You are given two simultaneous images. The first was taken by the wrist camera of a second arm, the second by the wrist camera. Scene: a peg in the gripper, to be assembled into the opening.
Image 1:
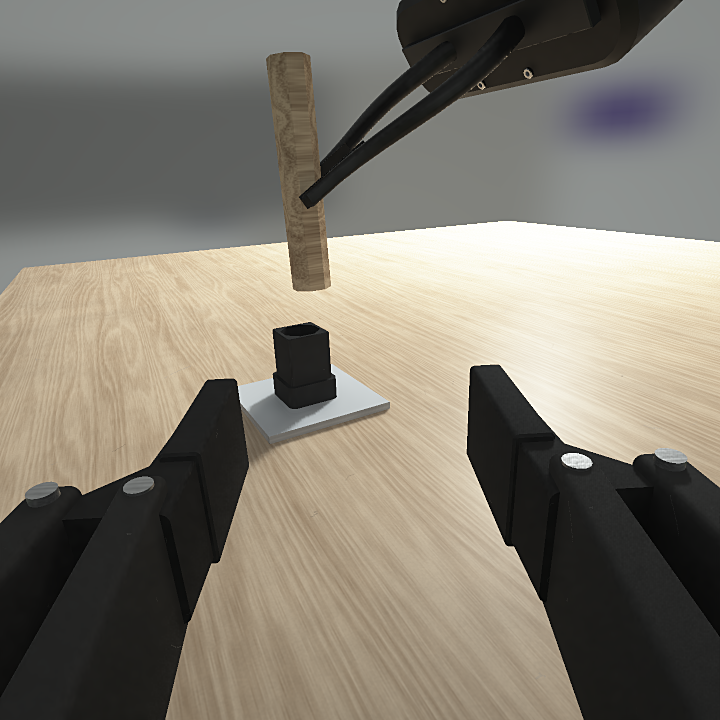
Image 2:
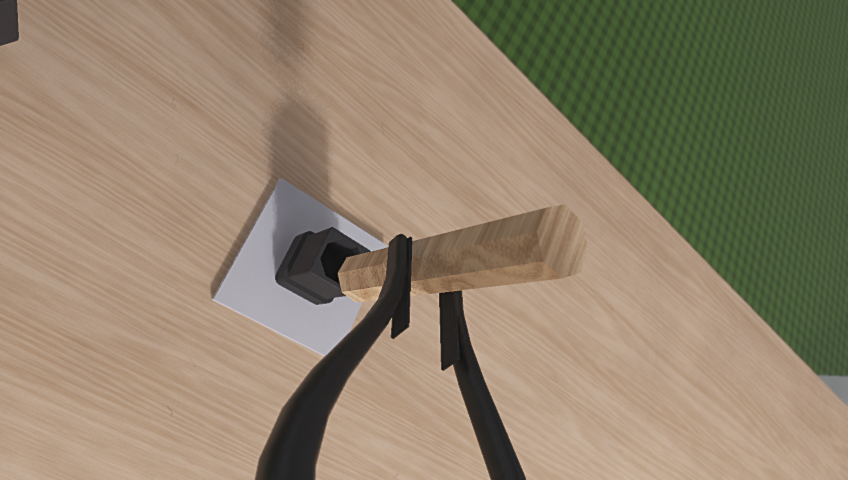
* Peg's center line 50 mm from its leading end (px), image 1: (300, 175)
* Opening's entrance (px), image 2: (342, 261)
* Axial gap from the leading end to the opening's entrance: 1.90 cm
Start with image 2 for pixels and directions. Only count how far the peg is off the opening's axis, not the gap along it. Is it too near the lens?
Yes
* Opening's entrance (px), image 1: (300, 330)
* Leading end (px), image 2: (359, 278)
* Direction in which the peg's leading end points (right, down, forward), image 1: [0.07, 0.94, 0.34]
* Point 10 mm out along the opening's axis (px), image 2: (353, 258)
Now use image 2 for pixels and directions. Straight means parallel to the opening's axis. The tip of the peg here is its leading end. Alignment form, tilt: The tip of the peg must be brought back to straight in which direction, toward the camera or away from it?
The tip must be brought back 2° away from the camera.
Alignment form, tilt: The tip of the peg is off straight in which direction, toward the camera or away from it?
The tip is off straight by 2° toward the camera.
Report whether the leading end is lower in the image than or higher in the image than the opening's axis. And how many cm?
Lower, 0.79 cm
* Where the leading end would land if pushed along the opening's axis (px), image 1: (314, 326)
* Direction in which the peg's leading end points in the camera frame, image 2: [-0.59, 0.15, 0.79]
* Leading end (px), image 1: (312, 287)
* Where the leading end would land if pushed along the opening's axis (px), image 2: (337, 282)
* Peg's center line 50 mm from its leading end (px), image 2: (443, 262)
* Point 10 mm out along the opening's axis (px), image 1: (298, 309)
